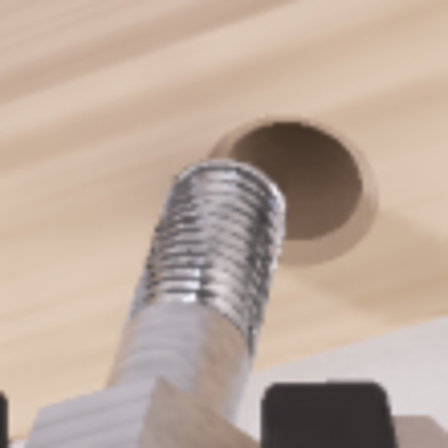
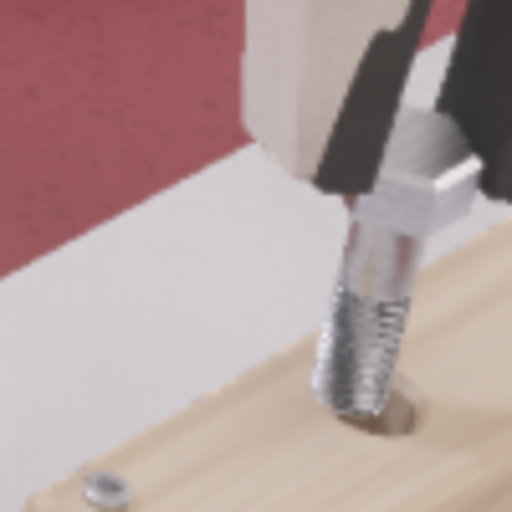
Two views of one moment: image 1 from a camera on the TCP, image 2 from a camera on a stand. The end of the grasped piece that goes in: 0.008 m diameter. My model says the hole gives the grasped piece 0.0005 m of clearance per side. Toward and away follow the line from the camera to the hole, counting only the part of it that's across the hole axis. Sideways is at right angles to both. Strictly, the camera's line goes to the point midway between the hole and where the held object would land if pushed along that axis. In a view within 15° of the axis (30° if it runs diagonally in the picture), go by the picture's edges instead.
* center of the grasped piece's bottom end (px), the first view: (227, 208)
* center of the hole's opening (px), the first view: (289, 192)
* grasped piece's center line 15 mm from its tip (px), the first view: (186, 350)
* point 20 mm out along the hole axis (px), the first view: (248, 385)
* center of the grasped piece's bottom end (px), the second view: (347, 392)
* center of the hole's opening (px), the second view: (375, 399)
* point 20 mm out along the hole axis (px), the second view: (417, 250)
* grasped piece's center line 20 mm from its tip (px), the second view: (385, 243)
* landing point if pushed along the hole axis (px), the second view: (344, 405)
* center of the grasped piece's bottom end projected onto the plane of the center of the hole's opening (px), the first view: (230, 193)

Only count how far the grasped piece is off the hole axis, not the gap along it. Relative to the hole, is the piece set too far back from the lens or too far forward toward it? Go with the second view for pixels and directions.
Too far forward toward the lens, 2.5 mm.

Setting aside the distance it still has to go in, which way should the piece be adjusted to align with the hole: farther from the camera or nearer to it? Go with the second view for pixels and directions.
Farther
